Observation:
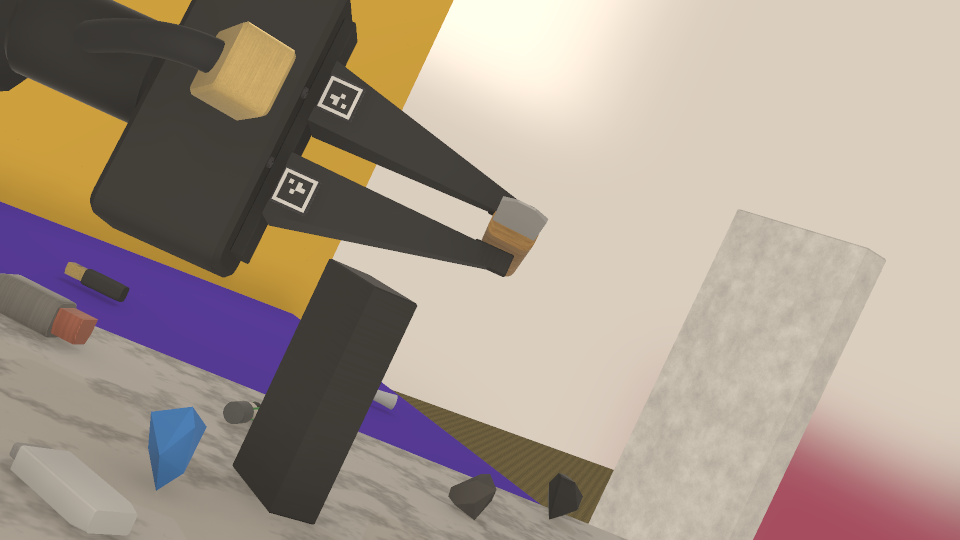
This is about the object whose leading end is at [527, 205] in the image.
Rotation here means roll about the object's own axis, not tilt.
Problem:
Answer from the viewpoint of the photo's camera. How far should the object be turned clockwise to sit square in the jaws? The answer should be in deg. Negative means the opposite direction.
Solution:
-3
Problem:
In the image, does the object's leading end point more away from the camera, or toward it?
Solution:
Toward
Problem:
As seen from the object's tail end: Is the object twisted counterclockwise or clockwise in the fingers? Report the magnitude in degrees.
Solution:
3° counterclockwise
